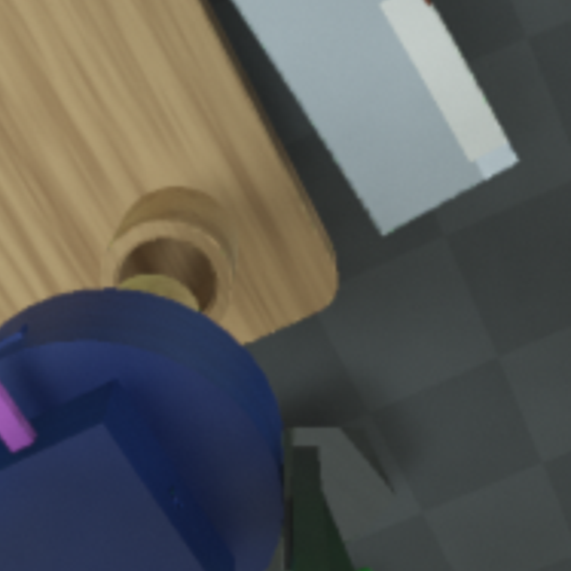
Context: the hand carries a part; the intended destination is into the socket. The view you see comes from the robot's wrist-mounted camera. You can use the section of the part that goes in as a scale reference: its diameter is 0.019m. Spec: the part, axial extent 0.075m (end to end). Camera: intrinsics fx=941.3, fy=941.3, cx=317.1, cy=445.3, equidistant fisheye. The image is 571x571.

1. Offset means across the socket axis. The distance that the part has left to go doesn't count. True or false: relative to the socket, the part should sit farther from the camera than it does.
False
